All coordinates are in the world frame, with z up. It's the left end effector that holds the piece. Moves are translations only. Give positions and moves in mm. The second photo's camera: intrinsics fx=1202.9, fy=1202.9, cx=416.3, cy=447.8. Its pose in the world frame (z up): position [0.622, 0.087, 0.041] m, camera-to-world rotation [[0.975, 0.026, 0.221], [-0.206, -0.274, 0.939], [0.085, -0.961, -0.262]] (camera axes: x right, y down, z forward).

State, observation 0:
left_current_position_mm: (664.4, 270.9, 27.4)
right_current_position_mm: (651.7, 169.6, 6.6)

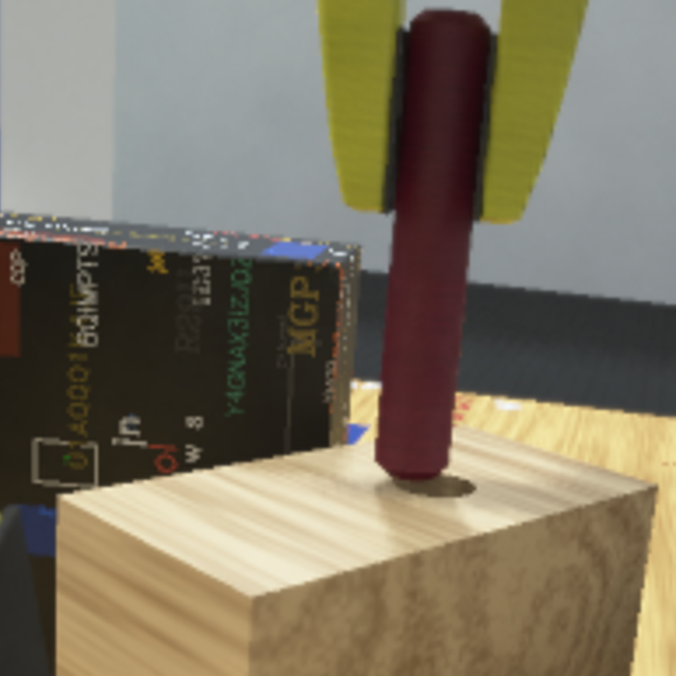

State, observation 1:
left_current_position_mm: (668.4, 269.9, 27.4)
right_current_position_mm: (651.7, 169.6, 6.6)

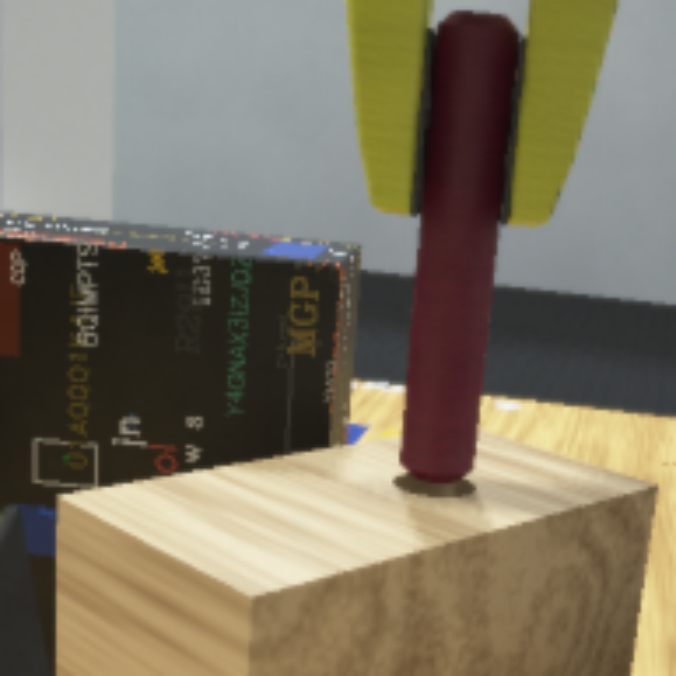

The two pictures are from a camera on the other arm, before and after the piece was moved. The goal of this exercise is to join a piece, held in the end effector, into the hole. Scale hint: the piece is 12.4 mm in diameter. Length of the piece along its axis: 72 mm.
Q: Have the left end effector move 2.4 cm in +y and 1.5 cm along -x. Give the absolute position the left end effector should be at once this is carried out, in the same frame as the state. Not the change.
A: (653.4, 293.9, 27.4)
